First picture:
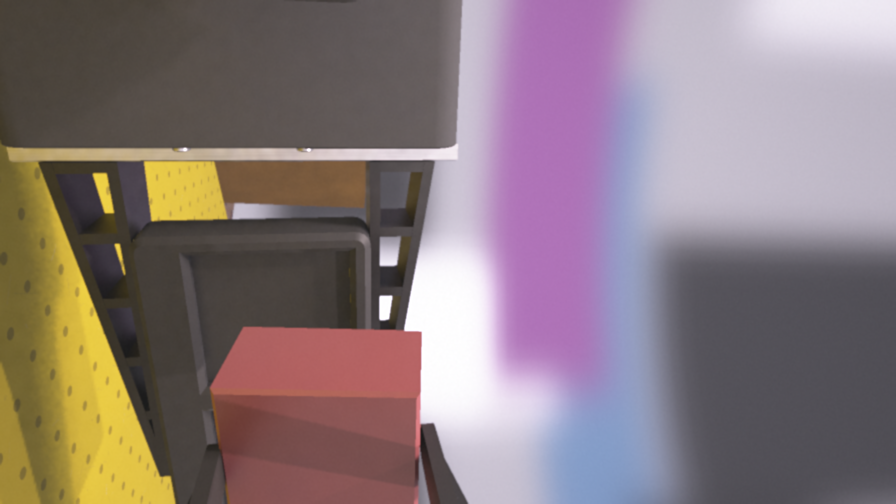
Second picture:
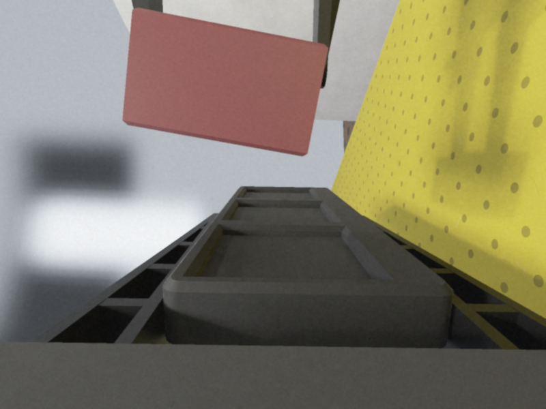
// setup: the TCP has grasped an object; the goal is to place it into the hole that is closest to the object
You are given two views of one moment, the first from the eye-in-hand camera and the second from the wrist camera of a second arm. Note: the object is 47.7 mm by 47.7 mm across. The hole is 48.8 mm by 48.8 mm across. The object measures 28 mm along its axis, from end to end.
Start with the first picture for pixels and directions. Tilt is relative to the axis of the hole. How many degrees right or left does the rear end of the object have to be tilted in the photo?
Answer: 9° right.

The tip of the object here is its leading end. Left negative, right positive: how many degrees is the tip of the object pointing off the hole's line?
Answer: 9°

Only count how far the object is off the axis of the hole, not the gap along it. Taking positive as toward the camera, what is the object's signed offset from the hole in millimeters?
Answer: -4.1 mm

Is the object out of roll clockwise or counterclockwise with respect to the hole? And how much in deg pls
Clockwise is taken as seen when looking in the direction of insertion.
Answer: counterclockwise, 1°

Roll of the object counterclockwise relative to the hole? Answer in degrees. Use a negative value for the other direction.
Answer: 1

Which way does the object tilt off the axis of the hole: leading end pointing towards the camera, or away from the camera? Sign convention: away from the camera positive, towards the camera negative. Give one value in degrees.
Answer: -1

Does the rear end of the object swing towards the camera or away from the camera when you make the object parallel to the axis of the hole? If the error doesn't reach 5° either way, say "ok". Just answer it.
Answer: ok
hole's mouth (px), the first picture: (275, 323)
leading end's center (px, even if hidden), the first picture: (337, 398)
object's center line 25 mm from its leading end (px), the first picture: (322, 463)
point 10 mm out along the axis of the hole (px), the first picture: (272, 340)
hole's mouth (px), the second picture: (284, 244)
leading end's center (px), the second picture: (227, 142)
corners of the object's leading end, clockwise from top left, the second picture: (127, 125), (178, 133), (291, 153), (302, 156)
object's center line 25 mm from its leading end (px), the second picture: (239, 63)
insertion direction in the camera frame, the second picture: [-0.02, 0.98, 0.19]
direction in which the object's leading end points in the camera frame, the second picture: [-0.17, 0.97, 0.18]
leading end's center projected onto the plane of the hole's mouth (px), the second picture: (228, 238)
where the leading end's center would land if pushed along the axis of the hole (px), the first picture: (335, 336)
